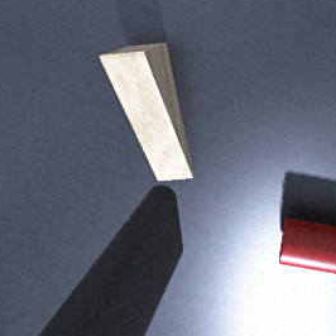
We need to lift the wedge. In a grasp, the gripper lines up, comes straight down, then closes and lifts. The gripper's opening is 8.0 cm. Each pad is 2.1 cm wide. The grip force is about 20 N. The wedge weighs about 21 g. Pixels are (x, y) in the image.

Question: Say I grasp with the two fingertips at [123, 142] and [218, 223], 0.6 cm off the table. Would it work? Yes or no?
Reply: No
